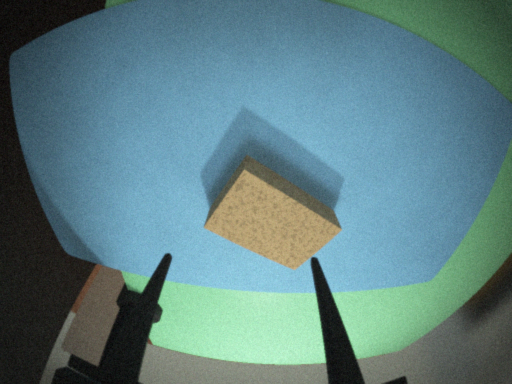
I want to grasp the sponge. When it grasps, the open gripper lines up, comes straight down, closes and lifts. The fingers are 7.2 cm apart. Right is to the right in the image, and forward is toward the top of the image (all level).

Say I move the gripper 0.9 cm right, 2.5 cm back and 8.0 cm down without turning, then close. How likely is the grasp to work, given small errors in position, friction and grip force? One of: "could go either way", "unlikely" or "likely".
unlikely

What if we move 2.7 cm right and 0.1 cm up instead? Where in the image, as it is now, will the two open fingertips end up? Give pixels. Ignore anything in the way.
[222, 260] and [359, 257]

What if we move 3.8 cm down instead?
[189, 212] and [300, 214]
